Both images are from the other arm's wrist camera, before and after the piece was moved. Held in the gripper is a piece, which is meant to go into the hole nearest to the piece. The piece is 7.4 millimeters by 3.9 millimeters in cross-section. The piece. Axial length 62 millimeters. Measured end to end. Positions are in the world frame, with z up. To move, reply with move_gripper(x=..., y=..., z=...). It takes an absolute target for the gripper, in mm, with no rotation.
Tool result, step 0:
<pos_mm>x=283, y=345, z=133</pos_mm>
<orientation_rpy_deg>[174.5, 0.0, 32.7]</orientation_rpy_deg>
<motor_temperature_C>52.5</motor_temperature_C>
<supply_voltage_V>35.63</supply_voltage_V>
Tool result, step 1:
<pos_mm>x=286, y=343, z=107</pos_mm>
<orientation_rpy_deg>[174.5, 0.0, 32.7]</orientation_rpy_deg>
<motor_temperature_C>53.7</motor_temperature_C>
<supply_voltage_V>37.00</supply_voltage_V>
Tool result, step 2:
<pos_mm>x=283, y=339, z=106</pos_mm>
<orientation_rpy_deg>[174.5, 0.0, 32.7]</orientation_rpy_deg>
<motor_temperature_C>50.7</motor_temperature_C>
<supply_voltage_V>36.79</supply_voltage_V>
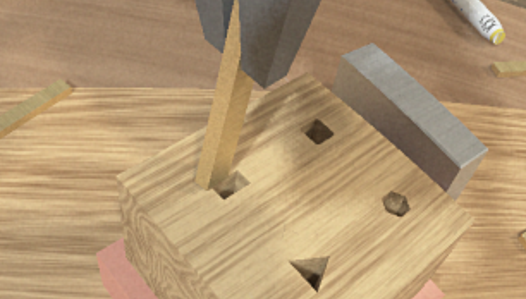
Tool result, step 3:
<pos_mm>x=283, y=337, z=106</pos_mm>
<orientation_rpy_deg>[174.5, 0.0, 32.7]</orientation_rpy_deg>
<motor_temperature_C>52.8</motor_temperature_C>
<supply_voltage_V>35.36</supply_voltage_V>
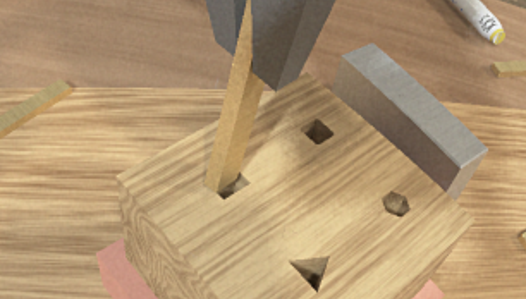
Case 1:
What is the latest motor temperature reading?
52.8 C
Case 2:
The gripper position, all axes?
x=283, y=337, z=106
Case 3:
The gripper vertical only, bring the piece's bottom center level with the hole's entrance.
move_gripper(x=283, y=337, z=105)
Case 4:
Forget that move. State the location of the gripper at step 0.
x=283, y=345, z=133
